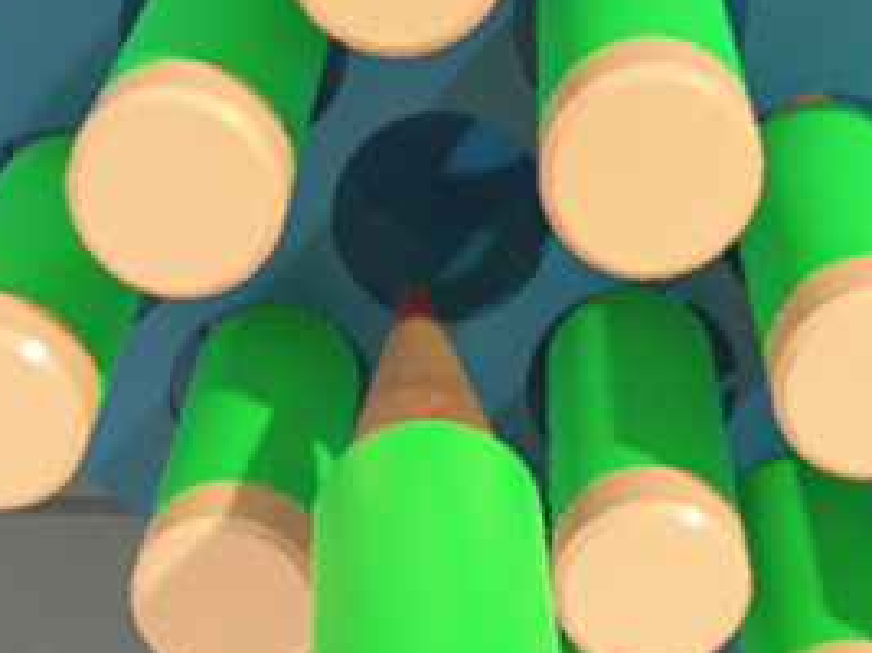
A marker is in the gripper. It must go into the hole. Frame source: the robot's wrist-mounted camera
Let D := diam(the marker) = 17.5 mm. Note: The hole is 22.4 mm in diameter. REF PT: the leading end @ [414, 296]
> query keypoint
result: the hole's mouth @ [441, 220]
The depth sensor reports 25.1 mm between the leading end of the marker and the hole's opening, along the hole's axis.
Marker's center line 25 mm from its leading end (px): [422, 435]
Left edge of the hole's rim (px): [331, 208]
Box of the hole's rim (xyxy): [331, 111, 551, 323]
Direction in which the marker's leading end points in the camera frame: [-0.03, -0.62, 0.78]
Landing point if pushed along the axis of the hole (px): [425, 198]
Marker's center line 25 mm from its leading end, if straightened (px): [401, 417]
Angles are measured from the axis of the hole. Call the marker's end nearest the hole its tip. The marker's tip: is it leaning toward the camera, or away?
toward
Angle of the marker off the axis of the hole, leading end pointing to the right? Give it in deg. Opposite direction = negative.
-4
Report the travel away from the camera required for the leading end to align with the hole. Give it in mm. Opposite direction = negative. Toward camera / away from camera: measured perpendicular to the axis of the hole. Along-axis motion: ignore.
+2
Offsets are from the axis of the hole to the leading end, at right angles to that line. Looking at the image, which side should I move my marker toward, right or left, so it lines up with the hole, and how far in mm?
Right, 2 mm
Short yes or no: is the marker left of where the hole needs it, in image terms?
Yes
